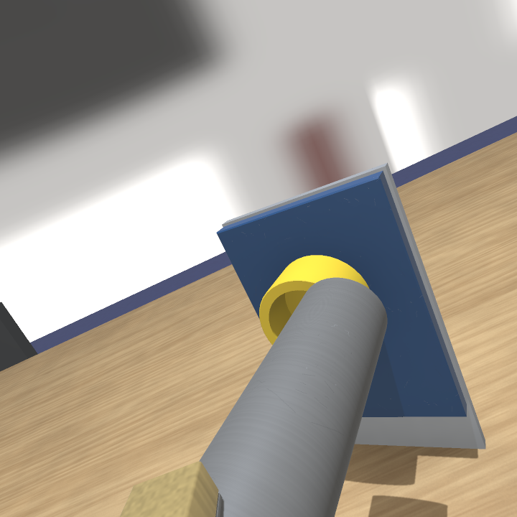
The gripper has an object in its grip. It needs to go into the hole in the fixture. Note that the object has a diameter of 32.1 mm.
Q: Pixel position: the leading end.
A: (342, 315)
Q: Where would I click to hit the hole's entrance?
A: (307, 327)
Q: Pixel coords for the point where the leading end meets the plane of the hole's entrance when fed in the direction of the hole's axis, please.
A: (348, 301)
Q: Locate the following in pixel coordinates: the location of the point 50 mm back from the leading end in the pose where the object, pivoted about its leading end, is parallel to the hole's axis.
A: (297, 416)
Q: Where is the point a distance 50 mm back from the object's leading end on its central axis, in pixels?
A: (297, 417)
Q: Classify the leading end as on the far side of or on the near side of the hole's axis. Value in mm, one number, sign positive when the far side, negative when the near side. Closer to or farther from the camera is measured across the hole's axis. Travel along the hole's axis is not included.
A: -21.7
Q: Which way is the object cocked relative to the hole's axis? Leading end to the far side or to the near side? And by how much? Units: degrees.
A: Near side, 1 degree
